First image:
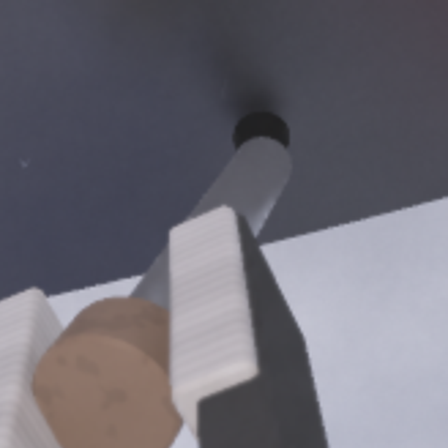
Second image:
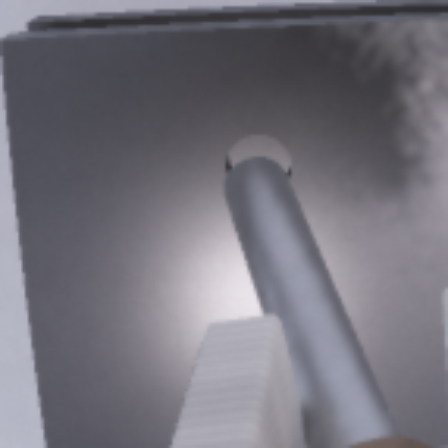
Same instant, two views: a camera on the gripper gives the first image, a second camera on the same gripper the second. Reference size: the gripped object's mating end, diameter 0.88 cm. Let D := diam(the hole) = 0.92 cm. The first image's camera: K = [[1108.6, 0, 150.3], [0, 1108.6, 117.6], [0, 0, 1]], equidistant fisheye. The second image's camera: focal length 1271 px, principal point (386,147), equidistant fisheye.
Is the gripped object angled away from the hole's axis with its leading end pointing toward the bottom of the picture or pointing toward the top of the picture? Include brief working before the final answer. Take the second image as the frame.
Leading end at (255,184)
50 mm back along its center line: (341,410)
If it were straight, that would be at (230,323)
The difference has a component of 97.4 px toward the bottom of the picture
At about 9.49 px/mm, that's 97.4 / 9.49 = 10.3 mm
Its tail end leans asin(10.3 / 50) = 12° that way, so its leading end points toward the top of the picture
Final answer: up
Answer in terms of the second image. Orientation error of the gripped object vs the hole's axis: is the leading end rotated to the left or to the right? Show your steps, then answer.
Leading end at (255,184)
50 mm back along its center line: (341,410)
If it were straight, that would be at (230,323)
The difference has a component of 108.1 px to the right
At about 10.37 px/mm, that's 108.1 / 10.37 = 10.4 mm
Its tail end leans asin(10.4 / 50) = 12° that way, so its leading end points to the left
Final answer: left
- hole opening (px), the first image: (261,137)
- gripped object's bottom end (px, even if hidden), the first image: (264,163)
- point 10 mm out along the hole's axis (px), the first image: (264,166)
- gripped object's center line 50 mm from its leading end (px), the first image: (171,304)
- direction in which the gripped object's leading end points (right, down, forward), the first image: [0.30, -0.27, 0.91]
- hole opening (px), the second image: (258,166)
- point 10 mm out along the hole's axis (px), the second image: (255,185)
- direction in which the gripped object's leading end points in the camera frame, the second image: [-0.26, -0.42, 0.87]
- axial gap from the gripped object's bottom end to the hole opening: 9.2 mm
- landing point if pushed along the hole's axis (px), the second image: (258,167)
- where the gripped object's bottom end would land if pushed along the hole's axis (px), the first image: (261,137)
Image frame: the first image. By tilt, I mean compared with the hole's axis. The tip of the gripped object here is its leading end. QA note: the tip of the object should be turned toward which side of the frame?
Left
